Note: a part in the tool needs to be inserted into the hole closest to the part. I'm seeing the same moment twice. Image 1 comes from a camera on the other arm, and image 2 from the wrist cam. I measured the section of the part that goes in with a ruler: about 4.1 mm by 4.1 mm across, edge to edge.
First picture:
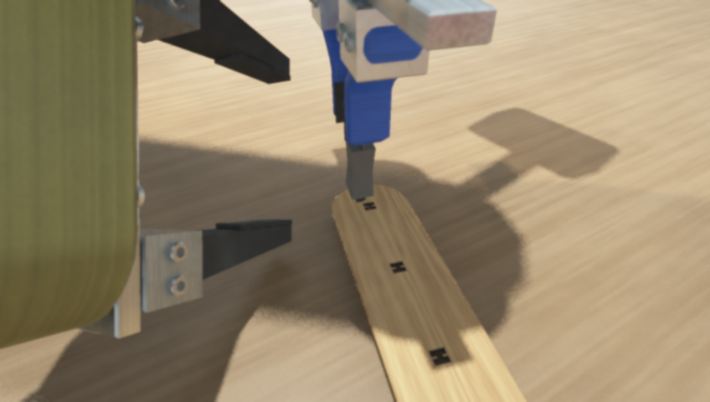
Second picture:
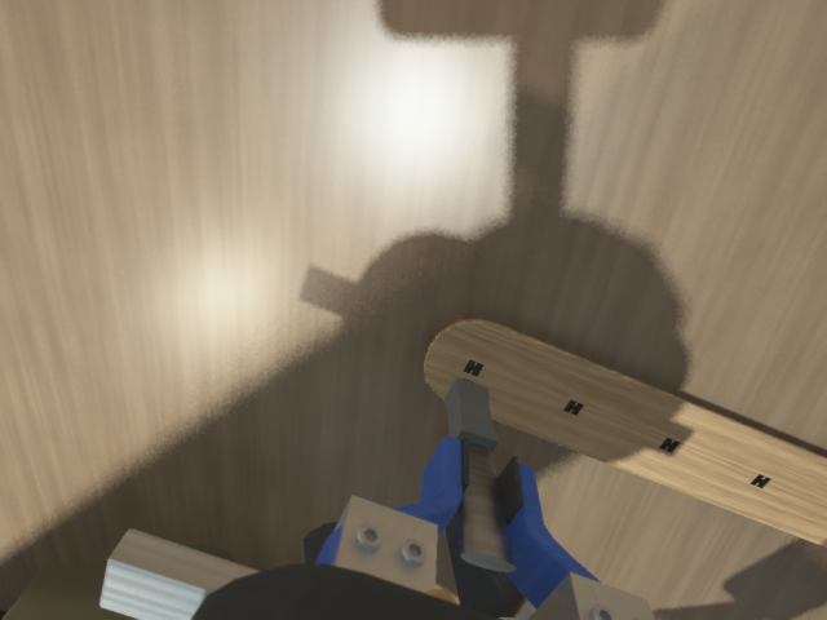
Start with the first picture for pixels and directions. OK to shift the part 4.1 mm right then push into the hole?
No. Swing the part's back end 4.3 degrees to the far side, pivoting on its tip. Then make that move, and slide it straight in.
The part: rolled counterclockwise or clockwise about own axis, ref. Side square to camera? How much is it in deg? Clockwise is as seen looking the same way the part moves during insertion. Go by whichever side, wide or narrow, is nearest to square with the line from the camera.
Unclear from this view: probably between 3.0 degrees counterclockwise and 40.0 degrees counterclockwise. A closer look or another angle would help.
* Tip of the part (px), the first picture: (359, 200)
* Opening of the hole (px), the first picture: (369, 206)
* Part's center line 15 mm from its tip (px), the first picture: (359, 171)
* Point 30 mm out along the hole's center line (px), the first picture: (370, 141)
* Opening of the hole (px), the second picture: (473, 368)
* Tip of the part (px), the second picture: (464, 381)
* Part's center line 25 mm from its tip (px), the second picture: (472, 439)
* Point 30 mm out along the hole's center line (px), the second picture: (476, 432)
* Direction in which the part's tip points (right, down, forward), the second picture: [0.01, -0.48, 0.88]
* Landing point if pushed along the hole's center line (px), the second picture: (464, 376)
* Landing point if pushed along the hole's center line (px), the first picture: (359, 205)
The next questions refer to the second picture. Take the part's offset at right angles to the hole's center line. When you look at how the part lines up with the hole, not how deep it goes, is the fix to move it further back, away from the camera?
No
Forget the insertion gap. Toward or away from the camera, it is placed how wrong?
Too far away from the camera
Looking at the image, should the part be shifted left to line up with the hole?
No
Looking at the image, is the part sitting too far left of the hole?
Yes
